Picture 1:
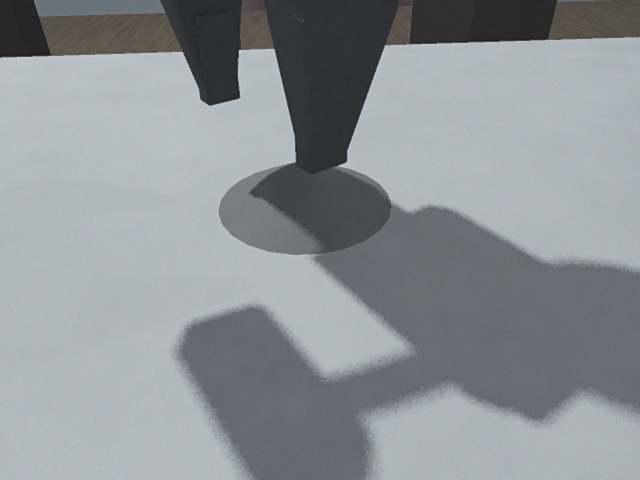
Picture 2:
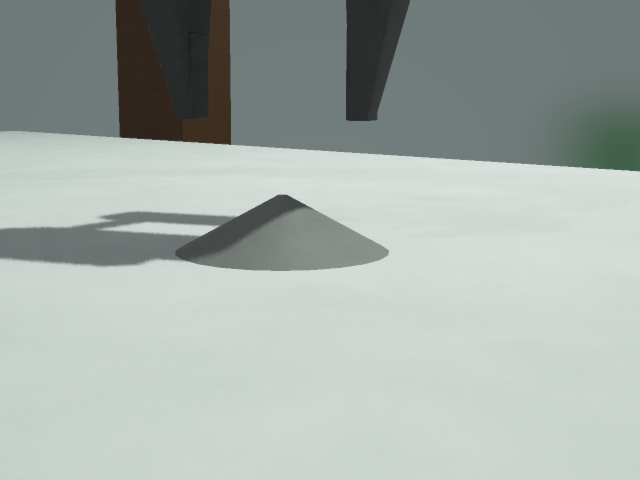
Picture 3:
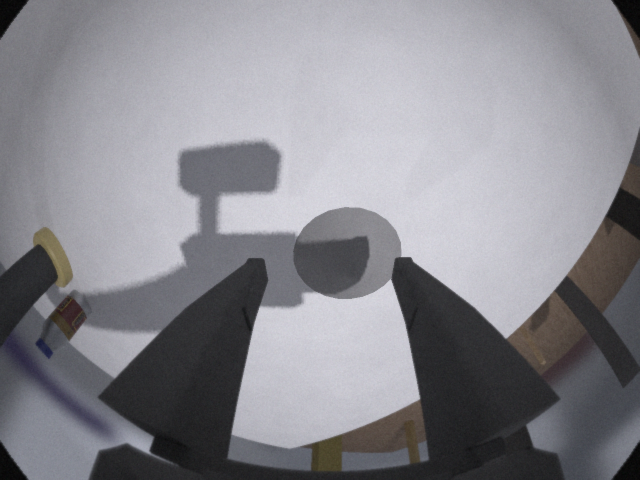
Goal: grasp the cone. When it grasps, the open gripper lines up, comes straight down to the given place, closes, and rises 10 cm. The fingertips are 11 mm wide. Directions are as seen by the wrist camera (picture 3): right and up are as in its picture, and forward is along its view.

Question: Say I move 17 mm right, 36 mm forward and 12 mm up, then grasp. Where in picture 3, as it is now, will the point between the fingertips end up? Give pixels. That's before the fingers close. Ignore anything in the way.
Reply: (354, 243)

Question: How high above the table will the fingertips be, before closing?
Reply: 8 mm

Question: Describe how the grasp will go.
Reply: It slips out of the fingers as they lift.
